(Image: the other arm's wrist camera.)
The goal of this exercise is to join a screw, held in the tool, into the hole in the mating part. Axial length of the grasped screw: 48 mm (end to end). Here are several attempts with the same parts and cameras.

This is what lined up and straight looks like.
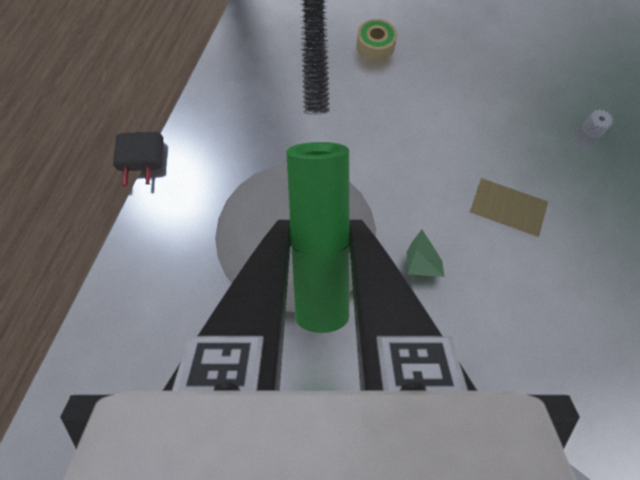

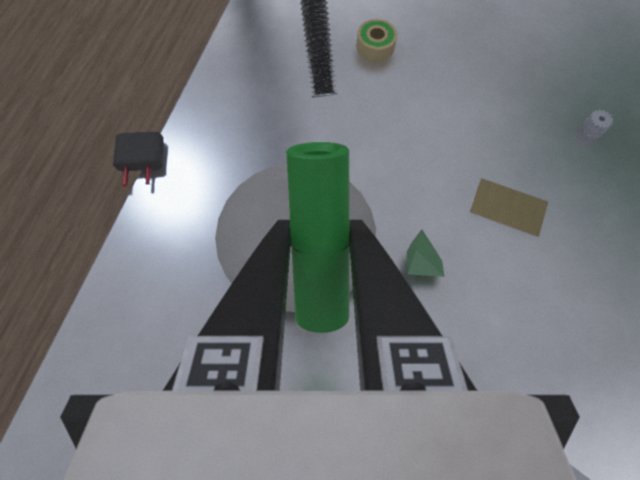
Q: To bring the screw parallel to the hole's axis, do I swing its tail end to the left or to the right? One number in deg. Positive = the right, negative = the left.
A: 5.5
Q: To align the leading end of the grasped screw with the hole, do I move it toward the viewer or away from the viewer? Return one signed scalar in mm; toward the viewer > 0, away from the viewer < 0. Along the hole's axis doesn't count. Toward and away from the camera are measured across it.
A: 3
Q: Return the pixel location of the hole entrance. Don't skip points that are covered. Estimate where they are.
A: (317,149)
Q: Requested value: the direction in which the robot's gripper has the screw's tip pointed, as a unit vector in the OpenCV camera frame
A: [0.12, 0.96, 0.26]

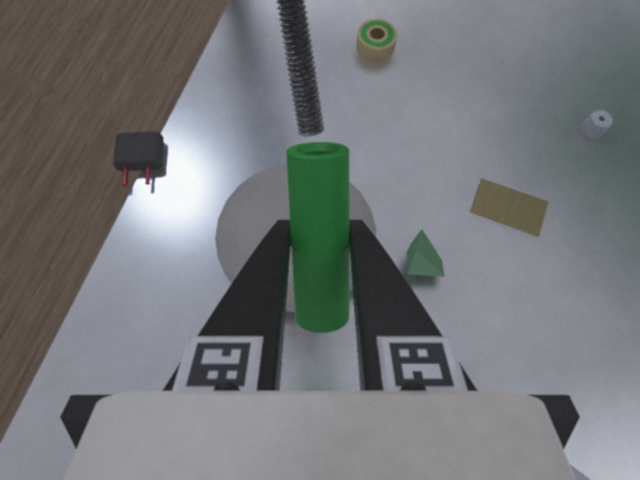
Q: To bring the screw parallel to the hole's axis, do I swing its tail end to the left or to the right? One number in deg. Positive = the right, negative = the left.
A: 6.9
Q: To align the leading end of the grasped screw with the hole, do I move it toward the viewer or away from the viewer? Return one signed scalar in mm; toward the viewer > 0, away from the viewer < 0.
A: -1
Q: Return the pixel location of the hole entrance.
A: (317,149)
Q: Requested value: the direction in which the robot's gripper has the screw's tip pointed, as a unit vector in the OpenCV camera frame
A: [0.14, 0.86, 0.50]

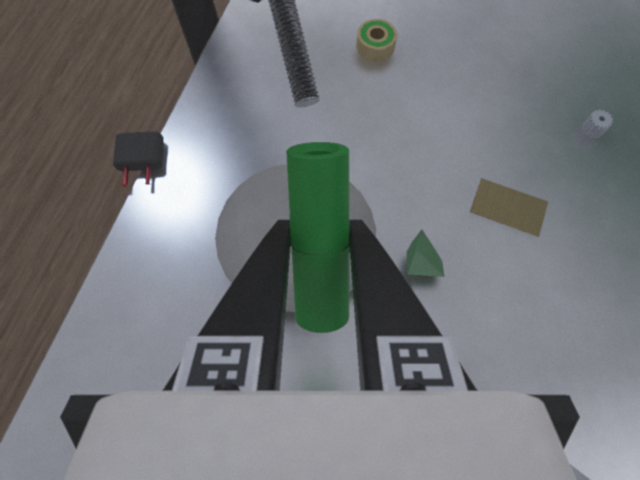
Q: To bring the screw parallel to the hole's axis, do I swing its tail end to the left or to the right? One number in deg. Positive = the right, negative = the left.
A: 12.5
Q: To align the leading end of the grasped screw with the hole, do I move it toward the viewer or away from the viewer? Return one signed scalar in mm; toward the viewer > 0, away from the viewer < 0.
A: 6
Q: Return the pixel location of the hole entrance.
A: (317,149)
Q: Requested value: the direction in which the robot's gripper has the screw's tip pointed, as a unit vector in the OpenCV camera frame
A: [0.25, 0.97, 0.01]

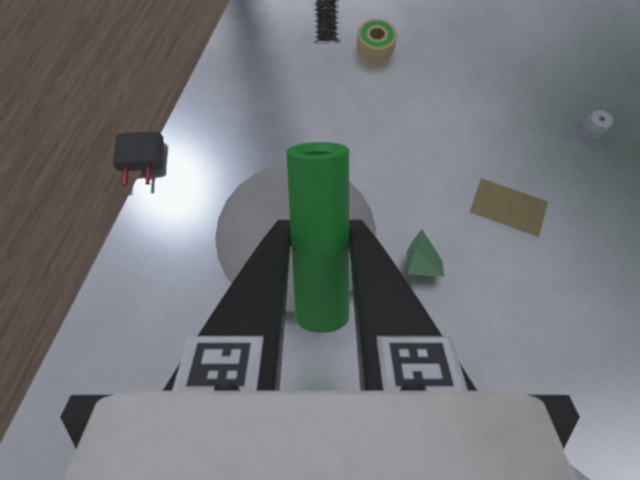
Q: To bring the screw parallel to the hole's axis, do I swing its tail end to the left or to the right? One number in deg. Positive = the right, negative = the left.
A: -0.1
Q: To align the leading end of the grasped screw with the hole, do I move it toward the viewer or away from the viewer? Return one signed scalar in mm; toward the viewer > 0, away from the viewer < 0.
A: 6
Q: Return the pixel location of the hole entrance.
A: (317,149)
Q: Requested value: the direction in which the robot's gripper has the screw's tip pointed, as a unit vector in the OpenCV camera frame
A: [0.02, 0.92, 0.40]

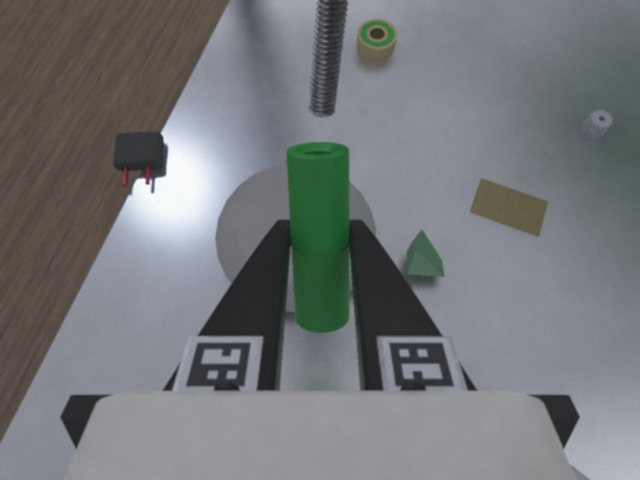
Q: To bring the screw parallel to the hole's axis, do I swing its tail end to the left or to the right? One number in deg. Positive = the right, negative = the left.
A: -6.4
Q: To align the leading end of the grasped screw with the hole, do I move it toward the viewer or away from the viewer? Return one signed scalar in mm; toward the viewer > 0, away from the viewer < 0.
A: 1
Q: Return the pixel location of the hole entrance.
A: (317,149)
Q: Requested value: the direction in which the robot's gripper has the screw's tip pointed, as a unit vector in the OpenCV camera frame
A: [-0.09, 0.72, 0.69]
